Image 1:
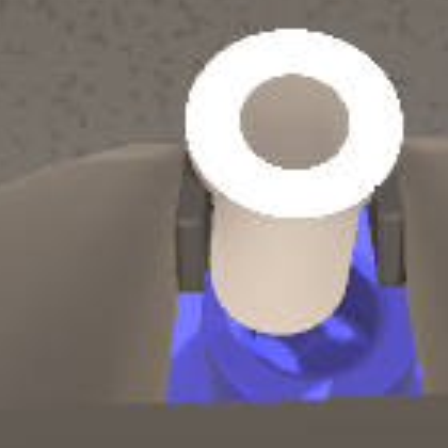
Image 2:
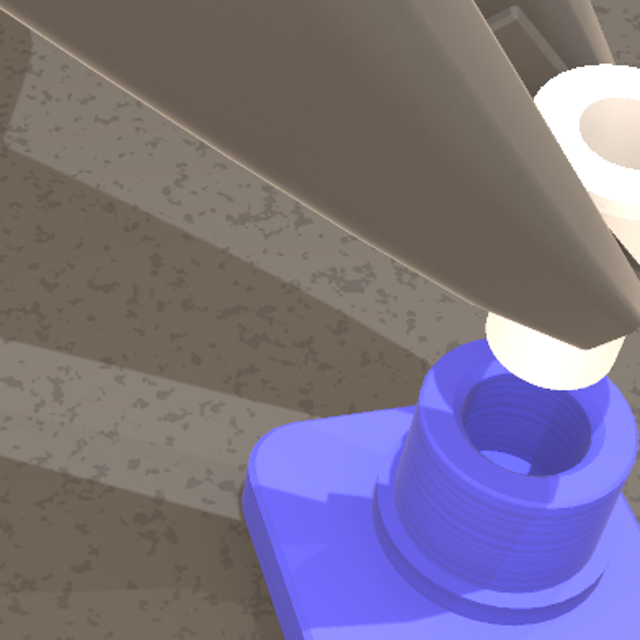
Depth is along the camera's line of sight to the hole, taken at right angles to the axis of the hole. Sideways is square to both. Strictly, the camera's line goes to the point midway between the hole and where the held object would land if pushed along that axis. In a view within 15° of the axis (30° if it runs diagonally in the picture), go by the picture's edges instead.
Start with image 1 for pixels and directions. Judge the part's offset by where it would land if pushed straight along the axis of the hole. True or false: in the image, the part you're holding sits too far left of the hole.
True

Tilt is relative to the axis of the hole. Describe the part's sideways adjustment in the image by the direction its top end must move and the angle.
Left, 3°

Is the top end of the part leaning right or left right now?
Right
